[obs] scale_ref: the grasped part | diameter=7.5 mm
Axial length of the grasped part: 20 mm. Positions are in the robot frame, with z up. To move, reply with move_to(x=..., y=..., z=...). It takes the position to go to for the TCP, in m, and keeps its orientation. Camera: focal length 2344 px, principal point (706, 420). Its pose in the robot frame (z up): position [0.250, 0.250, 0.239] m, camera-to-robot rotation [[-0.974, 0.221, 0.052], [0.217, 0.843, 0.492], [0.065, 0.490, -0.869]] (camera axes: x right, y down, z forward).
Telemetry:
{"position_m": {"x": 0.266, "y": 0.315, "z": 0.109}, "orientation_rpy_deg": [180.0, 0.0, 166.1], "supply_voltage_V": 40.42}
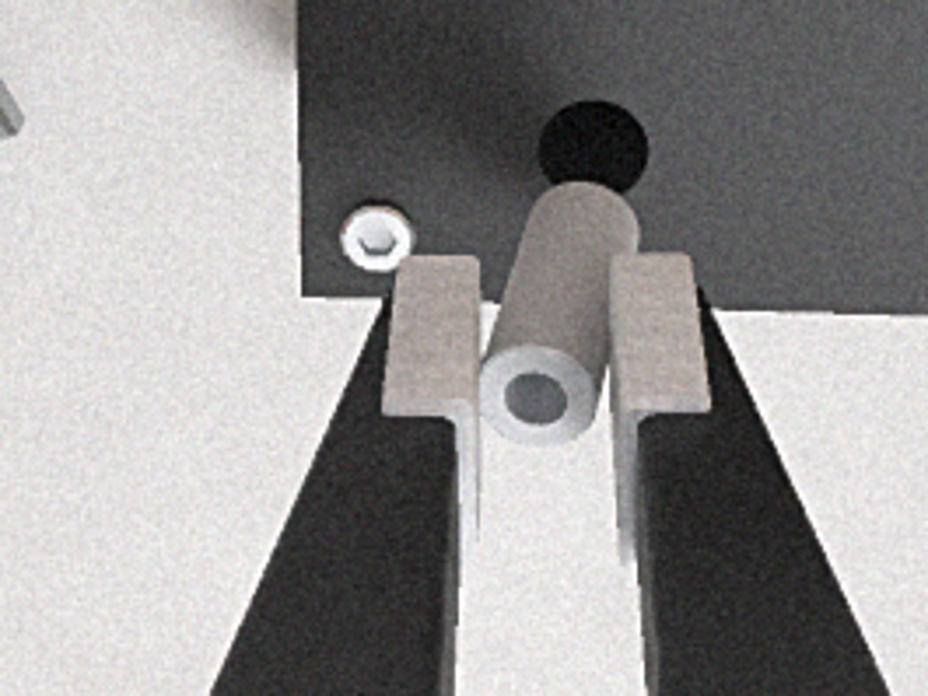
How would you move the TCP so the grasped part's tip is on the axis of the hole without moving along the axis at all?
move_to(x=0.265, y=0.313, z=0.109)
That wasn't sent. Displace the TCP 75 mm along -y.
move_to(x=0.266, y=0.240, z=0.109)
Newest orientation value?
[180.0, 0.0, 166.1]
